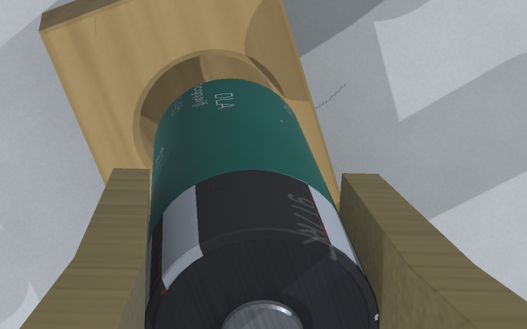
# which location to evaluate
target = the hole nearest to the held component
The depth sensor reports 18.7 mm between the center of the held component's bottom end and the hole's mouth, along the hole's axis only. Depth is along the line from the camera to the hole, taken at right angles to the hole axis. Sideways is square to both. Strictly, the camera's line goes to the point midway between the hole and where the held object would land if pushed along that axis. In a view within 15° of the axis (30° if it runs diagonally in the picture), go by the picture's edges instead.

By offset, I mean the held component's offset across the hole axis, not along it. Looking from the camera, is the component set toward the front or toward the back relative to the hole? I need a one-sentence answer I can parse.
It is set toward the front.
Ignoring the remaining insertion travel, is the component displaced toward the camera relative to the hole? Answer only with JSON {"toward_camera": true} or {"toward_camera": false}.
{"toward_camera": true}
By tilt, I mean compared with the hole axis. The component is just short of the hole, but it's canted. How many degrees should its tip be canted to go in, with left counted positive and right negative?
+7°
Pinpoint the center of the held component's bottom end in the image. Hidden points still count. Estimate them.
[227, 148]
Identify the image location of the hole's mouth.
[211, 125]
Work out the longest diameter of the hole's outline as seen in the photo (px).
143 px
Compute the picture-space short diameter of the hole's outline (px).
130 px
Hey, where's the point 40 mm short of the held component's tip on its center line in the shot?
[251, 280]
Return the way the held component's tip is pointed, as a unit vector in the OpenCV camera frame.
[0.01, -0.33, 0.94]
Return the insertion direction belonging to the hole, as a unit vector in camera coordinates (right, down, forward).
[-0.11, -0.32, 0.94]
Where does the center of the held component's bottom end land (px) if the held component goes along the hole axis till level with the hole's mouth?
[209, 110]
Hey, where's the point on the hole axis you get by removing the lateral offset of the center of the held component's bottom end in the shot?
[229, 164]
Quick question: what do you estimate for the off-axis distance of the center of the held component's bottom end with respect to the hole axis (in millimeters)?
3 mm
